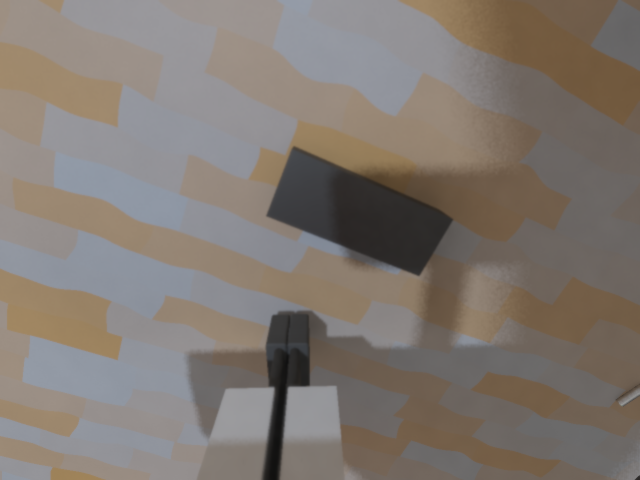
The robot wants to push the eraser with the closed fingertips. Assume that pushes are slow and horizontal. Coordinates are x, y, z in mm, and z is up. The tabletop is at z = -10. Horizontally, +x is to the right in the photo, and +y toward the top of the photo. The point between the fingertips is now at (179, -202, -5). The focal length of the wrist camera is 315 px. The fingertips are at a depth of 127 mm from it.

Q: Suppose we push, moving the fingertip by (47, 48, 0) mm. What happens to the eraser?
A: It slides, and turns counterclockwise by about 45° (seen from above).

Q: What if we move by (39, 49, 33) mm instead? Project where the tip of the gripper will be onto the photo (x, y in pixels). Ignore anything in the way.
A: (433, 264)

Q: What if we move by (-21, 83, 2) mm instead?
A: (212, 119)

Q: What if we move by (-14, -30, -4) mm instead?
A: (263, 389)

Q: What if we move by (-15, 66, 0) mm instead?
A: (238, 174)
